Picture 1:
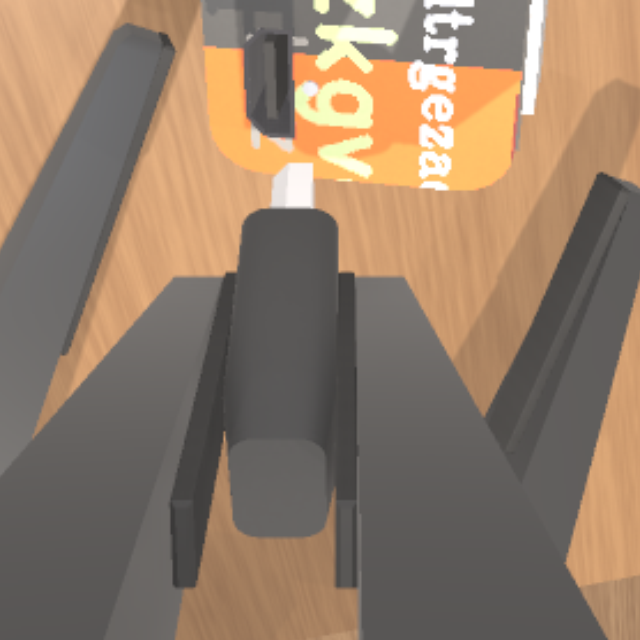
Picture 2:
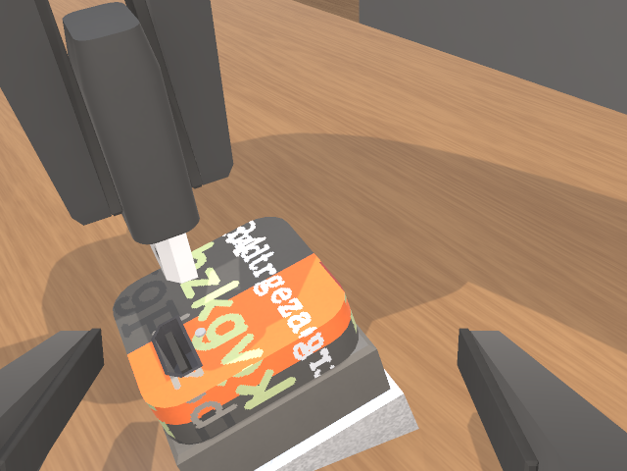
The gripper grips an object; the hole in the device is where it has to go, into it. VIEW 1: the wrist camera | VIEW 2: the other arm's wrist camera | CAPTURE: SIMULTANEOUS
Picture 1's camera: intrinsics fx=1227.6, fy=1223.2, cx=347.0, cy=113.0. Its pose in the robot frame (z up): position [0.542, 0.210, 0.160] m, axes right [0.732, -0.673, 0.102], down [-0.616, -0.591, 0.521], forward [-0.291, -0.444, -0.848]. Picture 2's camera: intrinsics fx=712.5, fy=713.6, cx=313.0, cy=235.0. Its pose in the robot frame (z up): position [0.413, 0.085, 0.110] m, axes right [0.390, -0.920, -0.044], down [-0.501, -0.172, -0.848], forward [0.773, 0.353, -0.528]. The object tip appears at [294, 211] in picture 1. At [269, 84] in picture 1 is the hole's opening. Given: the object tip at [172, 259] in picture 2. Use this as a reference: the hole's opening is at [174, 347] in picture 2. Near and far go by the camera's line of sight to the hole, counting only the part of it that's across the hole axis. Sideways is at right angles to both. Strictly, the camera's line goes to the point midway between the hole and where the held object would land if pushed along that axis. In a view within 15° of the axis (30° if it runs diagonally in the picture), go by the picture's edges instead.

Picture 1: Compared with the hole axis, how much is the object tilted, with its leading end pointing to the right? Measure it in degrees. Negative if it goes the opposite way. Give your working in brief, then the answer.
Leading end at [294, 211]
30 mm back along its center line: [283, 410]
If it were straight, that would be at [231, 398]
The difference has a component of 52.7 px to the right
At about 10.69 px/mm, that's 52.7 / 10.69 = 4.9 mm
Its rear end leans asin(4.9 / 30) = 9° that way, so its leading end points to the left
Final answer: -9
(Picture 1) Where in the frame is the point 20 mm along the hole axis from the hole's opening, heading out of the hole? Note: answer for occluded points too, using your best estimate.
[231, 172]
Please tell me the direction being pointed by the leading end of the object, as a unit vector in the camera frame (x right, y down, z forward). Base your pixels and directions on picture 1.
[0.00, -0.56, 0.83]
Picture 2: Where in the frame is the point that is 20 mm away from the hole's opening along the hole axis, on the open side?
[125, 267]
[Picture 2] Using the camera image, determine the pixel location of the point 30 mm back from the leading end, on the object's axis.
[119, 86]
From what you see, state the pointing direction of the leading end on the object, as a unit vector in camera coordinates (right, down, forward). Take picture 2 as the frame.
[0.12, 0.80, 0.59]
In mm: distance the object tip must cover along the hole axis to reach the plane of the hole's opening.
20.1 mm
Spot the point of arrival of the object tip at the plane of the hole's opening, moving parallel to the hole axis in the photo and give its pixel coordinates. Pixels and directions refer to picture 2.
[217, 342]
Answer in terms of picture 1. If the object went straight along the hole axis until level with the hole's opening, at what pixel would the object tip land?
[325, 119]
